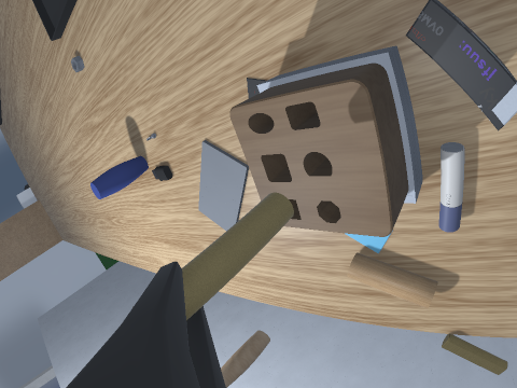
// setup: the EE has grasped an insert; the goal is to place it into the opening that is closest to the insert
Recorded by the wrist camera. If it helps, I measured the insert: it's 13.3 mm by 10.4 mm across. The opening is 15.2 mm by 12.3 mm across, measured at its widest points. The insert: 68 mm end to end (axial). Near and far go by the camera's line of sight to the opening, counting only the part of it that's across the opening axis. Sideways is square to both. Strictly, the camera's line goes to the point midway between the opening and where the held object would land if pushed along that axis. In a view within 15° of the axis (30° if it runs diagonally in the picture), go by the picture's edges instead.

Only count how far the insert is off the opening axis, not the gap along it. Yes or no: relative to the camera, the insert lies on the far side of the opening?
Yes

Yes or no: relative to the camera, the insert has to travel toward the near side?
Yes

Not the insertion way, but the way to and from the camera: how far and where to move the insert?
1.9 mm closer to the camera

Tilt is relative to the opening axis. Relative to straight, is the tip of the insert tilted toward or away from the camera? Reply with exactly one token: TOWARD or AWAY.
AWAY

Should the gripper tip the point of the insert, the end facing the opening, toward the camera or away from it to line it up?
Toward the camera

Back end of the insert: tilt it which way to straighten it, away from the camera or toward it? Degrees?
Away from the camera, 3°
